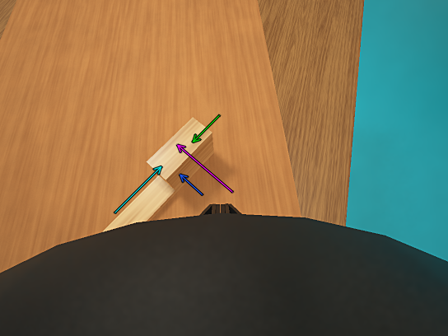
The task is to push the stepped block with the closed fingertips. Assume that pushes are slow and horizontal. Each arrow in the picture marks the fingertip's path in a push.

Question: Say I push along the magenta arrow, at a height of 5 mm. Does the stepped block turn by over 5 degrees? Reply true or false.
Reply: true
